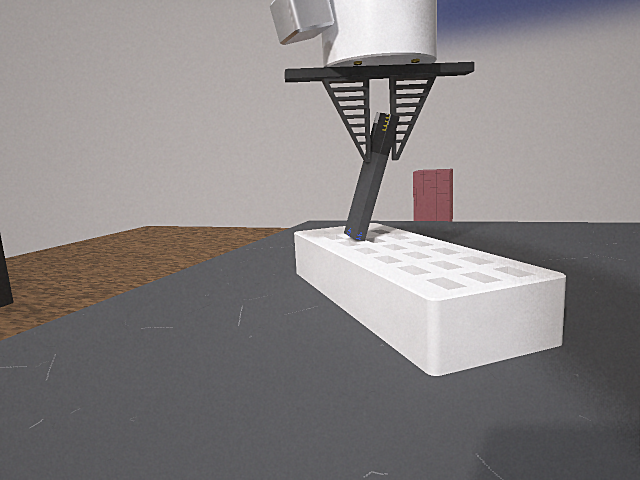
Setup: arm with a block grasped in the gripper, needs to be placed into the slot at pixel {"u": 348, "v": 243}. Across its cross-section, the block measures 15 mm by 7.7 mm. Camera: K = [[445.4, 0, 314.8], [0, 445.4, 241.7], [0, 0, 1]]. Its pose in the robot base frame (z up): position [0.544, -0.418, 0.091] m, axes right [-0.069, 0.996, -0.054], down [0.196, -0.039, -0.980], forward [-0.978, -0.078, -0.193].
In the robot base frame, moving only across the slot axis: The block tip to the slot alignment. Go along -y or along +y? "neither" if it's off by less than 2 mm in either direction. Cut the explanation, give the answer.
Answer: -y

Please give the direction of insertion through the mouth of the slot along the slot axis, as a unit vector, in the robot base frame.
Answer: [0.00, 0.00, -1.00]

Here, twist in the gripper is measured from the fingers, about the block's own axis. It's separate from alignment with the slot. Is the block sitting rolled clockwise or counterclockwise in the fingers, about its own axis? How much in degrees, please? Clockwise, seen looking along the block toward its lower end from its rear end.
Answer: counterclockwise, 22°

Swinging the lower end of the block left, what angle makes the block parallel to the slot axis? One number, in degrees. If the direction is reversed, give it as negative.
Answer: -17

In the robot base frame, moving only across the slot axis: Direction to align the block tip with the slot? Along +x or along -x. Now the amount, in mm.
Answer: Unclear from this view: probably between 1 mm +x and 15 mm +x. I'd look again from closer, or from another side.

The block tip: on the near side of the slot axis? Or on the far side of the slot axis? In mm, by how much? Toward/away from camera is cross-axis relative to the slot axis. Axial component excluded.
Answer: Unclear from this view: probably between 4 mm to the far side and 19 mm to the far side. I'd look again from closer, or from another side.

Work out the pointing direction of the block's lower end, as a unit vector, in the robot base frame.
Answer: [-0.03, -0.29, -0.96]
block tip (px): [354, 237]
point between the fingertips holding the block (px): [381, 161]
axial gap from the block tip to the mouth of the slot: 2 mm
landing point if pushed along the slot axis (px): [354, 240]
